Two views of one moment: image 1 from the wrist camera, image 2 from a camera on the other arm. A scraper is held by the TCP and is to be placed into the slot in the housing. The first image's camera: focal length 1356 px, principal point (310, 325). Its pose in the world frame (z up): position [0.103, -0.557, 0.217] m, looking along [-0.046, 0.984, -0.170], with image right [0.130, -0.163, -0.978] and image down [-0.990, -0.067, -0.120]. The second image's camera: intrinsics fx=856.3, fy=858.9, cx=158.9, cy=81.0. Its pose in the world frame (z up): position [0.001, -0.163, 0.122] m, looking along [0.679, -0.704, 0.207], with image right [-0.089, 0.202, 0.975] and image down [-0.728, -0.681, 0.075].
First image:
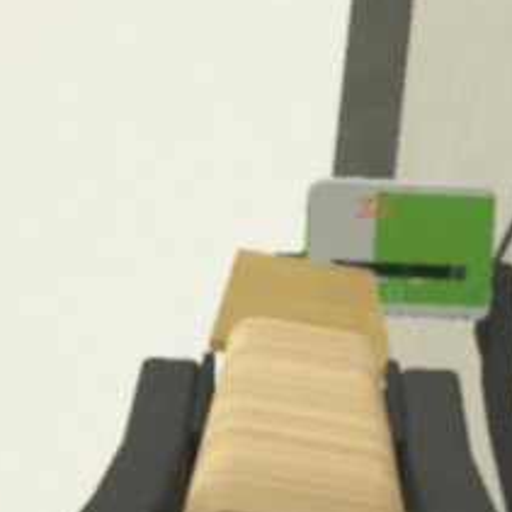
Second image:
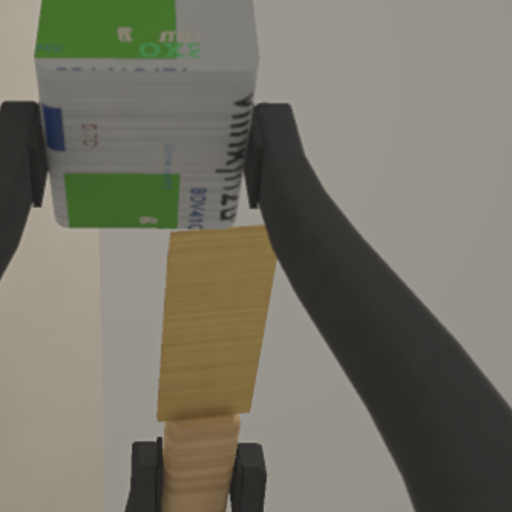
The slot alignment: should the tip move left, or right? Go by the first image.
right
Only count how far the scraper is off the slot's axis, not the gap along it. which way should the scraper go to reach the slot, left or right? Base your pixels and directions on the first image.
right
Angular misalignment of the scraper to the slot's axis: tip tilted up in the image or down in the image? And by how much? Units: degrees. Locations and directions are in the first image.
11° up
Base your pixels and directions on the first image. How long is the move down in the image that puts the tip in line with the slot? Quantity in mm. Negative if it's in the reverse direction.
2
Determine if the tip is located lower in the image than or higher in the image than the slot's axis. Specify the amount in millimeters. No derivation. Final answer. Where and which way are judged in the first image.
2 mm higher
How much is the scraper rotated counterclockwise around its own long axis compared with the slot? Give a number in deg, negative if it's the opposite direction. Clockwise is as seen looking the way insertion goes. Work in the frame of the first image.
-8
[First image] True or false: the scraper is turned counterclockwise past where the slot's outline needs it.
False
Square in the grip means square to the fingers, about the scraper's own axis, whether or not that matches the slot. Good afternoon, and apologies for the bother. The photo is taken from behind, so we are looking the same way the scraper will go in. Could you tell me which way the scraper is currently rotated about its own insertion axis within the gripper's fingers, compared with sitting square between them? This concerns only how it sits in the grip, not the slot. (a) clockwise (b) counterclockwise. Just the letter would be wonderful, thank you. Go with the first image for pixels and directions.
a
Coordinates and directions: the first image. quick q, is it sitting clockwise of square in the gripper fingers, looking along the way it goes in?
yes
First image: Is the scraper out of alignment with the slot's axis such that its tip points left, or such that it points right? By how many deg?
1° left
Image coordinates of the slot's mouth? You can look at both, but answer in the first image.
(398, 270)
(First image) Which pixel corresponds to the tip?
(305, 261)
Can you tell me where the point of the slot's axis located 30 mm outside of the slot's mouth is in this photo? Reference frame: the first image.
(406, 270)
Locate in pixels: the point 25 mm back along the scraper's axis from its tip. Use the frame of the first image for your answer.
(303, 290)
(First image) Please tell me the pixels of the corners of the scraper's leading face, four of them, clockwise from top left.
(239, 247), (371, 270), (370, 275), (238, 252)
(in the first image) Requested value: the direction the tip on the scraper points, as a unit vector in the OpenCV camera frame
[0.00, -0.23, 0.97]
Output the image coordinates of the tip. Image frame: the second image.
(226, 228)
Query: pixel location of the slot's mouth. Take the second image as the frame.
(145, 193)
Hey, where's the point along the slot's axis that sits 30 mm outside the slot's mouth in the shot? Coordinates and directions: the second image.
(144, 270)
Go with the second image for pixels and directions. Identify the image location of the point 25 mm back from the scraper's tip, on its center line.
(216, 304)
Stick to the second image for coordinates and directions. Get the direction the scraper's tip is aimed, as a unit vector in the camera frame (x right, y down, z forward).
[0.04, -0.81, -0.59]
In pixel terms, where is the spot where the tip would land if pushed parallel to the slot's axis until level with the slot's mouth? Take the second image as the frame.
(231, 190)
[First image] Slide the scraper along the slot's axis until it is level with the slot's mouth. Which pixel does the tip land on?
(307, 261)
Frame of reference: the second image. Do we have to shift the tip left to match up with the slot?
yes
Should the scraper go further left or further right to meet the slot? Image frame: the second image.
left
